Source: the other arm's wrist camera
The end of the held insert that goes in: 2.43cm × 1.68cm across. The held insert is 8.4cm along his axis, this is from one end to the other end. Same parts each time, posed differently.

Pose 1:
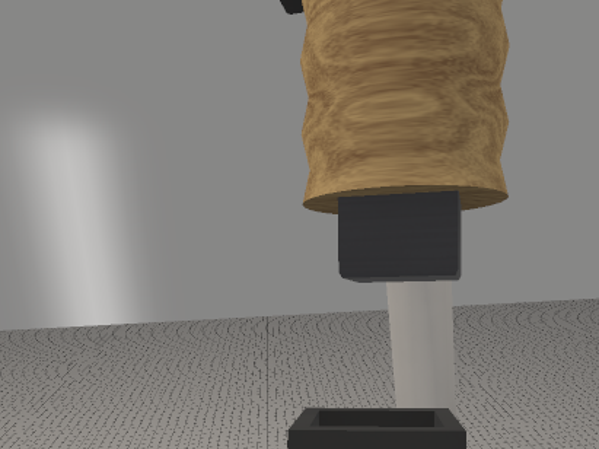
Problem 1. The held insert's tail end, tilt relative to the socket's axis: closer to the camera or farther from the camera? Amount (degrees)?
0 deg

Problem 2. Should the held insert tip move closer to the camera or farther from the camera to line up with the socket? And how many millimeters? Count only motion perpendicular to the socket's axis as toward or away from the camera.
Closer, 11.2 mm

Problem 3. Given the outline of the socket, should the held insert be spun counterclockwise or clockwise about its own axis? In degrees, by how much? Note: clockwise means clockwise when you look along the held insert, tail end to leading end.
Counterclockwise, 11 deg
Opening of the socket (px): [376, 418]
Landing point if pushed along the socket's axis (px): [402, 408]
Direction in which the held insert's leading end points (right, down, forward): [0.01, 1.00, 0.06]

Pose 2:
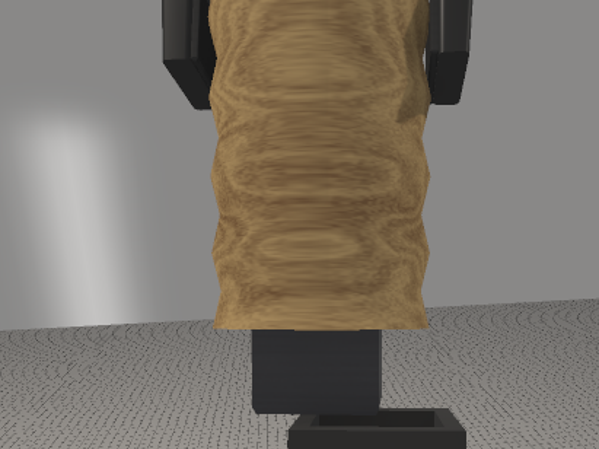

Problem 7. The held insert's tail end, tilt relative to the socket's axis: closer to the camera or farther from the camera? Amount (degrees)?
0 deg

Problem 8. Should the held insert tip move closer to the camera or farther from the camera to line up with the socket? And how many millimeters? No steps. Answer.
Closer, 4.1 mm

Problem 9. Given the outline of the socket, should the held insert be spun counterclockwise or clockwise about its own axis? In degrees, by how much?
Counterclockwise, 2 deg
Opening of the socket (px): [376, 418]
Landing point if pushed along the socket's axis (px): [321, 414]
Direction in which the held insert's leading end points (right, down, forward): [0.00, 1.00, 0.06]
